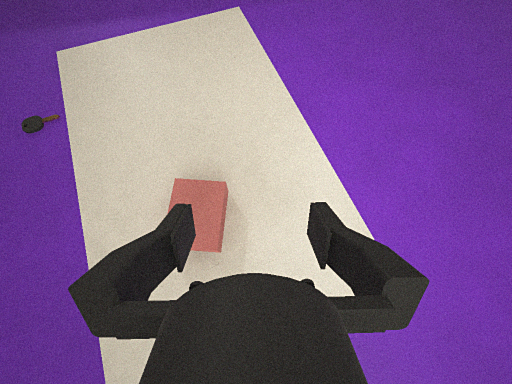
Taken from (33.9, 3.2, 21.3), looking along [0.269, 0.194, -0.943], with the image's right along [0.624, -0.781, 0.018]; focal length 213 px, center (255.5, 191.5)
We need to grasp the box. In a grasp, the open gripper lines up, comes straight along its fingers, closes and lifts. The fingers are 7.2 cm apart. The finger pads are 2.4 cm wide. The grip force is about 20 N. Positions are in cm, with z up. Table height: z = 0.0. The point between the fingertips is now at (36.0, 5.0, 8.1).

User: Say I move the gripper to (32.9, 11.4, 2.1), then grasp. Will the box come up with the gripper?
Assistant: No.
